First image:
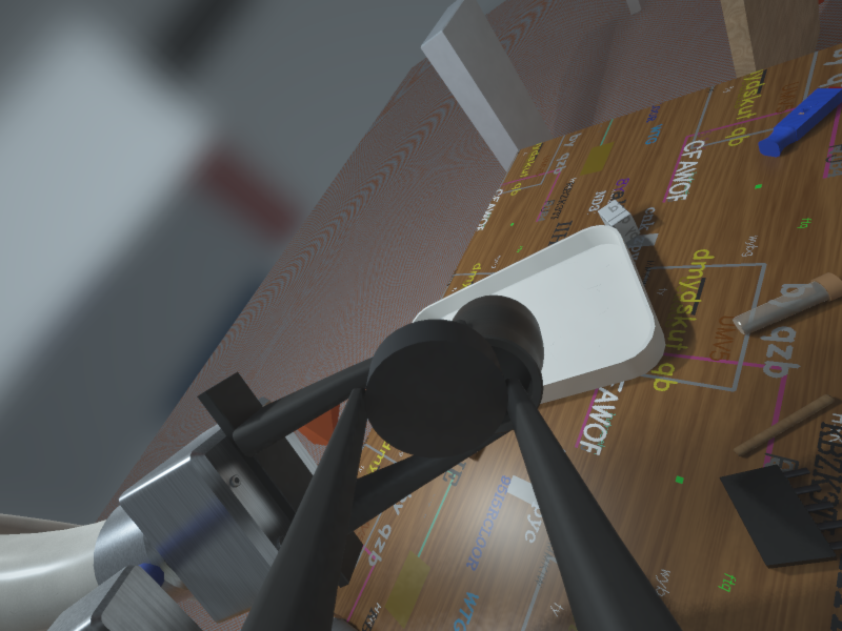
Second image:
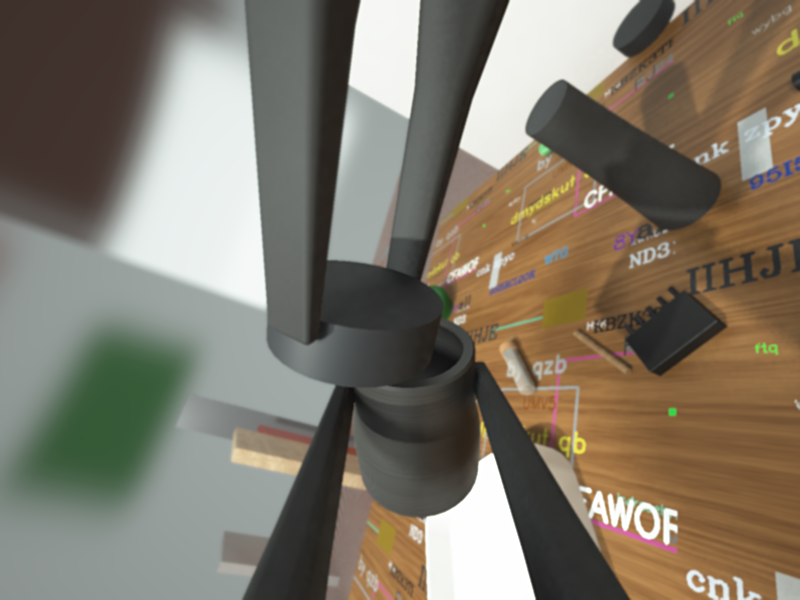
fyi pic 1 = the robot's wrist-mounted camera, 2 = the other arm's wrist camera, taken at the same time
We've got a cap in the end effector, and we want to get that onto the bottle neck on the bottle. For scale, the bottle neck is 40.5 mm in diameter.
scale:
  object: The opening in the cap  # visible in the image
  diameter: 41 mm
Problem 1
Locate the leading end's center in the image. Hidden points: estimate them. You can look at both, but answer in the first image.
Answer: (434, 377)
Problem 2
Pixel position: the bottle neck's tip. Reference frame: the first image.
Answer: (487, 387)
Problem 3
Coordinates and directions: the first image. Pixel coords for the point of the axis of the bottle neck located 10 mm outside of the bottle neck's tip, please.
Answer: (485, 400)
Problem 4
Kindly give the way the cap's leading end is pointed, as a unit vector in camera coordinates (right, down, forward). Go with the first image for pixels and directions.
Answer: [-0.01, -0.43, 0.90]
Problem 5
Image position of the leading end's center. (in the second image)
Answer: (352, 338)
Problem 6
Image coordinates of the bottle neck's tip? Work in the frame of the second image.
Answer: (411, 345)
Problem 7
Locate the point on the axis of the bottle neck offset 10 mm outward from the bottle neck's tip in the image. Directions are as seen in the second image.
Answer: (409, 319)
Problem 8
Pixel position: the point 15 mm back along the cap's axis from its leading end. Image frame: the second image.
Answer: (359, 288)
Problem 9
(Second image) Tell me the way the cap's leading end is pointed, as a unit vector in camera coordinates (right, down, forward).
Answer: [-0.18, 0.90, 0.39]
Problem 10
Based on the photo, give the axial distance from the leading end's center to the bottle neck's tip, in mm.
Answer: 12 mm
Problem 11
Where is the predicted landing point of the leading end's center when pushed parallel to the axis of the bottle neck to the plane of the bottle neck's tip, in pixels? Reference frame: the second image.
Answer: (357, 370)
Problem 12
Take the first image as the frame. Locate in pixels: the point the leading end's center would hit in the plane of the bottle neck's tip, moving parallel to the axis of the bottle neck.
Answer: (440, 364)
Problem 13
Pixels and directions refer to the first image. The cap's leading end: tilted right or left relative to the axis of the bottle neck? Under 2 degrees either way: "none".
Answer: Left
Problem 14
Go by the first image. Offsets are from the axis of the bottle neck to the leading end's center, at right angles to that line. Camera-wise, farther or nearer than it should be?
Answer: Nearer
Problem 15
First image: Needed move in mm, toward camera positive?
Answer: -4 mm
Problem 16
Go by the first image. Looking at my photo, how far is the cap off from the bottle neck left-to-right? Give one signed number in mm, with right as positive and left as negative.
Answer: -19 mm
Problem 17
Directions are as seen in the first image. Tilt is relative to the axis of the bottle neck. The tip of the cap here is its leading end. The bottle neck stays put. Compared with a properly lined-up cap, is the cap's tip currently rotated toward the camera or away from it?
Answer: The tip is rotated 5.8° toward the camera.
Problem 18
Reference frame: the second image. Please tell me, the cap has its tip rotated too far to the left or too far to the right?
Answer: Too far to the left.
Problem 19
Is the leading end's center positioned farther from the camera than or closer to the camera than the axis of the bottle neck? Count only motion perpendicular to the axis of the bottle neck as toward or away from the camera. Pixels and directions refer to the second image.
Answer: Closer
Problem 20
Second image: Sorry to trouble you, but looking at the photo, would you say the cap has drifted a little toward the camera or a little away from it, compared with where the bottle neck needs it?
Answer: toward
